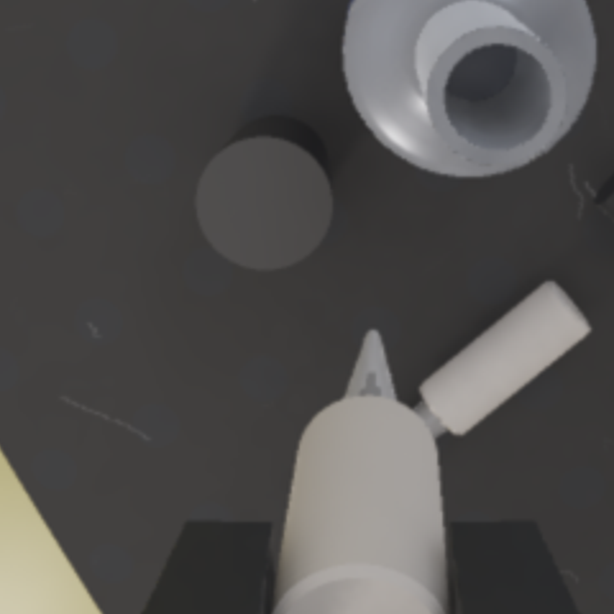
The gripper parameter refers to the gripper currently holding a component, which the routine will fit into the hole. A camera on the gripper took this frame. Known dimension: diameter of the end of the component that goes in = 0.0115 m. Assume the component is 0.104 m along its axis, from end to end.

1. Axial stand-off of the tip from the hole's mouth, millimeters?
Can't tell exactly when looking along the axis: probably 0 to 18 mm. A look from the side would settle it.

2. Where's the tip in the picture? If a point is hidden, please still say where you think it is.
(373, 336)

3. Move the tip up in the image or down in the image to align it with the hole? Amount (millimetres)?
Up, 42 mm

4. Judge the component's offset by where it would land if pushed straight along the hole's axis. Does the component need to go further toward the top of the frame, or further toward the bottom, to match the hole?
Further toward the top

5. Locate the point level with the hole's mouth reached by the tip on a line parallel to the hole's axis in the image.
(373, 328)

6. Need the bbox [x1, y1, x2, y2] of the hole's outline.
[443, 43, 551, 150]

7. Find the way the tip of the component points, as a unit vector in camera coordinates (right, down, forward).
[0.02, -0.33, 0.94]

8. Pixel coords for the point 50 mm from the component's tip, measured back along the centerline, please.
(368, 446)

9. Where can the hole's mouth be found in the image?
(497, 97)

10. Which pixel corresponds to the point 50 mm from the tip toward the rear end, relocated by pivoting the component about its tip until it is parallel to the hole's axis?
(373, 456)

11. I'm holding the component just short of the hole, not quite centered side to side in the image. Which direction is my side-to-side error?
Leftward.

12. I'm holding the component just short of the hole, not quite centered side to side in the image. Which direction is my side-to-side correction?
Rightward.

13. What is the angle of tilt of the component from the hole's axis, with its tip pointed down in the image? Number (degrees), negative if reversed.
2
